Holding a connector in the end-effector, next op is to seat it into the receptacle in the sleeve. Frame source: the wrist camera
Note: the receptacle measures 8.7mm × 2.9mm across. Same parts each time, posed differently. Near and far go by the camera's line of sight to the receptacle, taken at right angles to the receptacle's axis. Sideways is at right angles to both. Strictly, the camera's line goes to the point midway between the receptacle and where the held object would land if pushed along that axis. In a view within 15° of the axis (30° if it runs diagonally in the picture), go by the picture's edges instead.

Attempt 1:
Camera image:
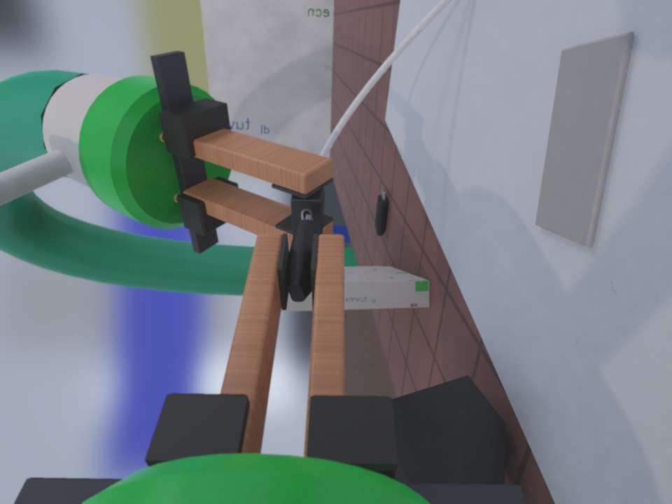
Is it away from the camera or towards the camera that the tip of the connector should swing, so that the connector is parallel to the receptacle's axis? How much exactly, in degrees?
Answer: Away, 7 deg

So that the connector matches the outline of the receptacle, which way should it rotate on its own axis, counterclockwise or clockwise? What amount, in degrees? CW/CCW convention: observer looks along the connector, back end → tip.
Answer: Clockwise, 10 deg

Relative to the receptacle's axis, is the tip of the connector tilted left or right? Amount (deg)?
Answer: Right, 2 deg

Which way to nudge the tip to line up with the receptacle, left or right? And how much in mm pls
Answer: Left, 1.4 mm

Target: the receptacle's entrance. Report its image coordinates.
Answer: [306, 219]

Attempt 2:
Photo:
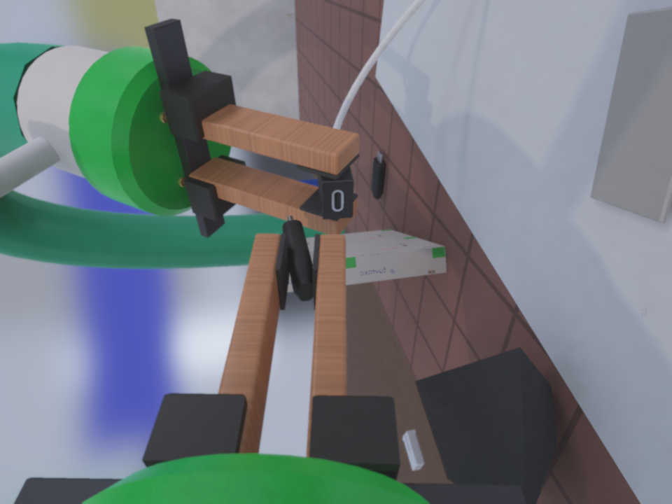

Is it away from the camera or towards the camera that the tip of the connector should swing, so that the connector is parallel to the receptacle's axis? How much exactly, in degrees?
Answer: 0 deg

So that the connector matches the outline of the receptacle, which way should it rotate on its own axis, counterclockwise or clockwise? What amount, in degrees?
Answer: Counterclockwise, 1 deg

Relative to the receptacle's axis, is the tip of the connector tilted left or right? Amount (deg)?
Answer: Left, 7 deg

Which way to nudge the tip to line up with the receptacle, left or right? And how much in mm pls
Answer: Right, 20.2 mm

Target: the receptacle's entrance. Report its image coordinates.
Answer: [337, 200]

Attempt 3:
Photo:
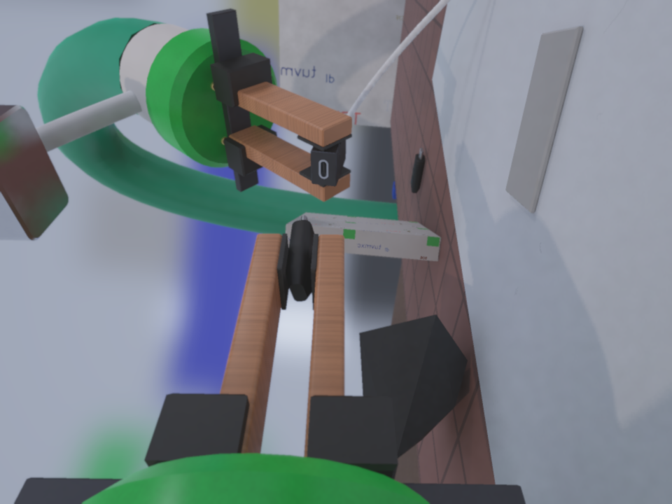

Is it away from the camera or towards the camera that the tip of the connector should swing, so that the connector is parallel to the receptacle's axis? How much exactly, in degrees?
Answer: Towards, 4 deg

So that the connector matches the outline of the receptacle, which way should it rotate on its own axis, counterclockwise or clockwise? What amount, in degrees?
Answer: Clockwise, 13 deg

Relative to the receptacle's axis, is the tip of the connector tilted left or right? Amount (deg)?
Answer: Left, 9 deg

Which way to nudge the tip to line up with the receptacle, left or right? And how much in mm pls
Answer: Left, 1.6 mm

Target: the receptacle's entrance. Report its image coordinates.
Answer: [323, 169]

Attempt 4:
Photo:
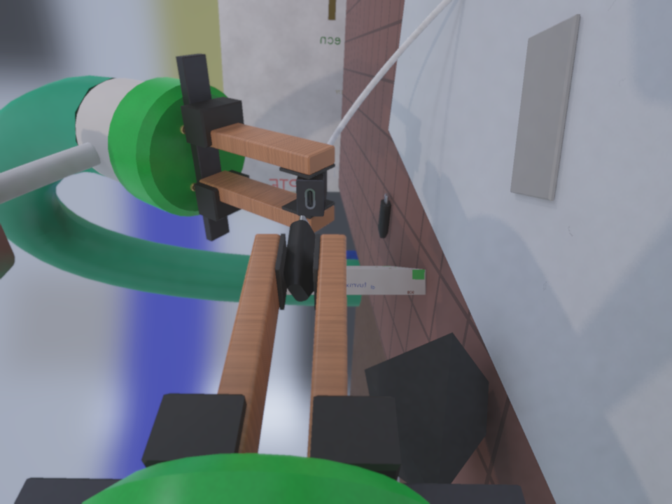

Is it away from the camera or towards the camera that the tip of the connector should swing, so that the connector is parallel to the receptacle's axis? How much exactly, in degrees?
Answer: Away, 9 deg

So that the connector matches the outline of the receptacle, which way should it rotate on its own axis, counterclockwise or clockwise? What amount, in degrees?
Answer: Clockwise, 24 deg

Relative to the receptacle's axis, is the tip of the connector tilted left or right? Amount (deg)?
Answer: Left, 4 deg

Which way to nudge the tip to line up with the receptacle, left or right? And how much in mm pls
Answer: Left, 0.2 mm

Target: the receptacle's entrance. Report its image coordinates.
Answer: [310, 198]
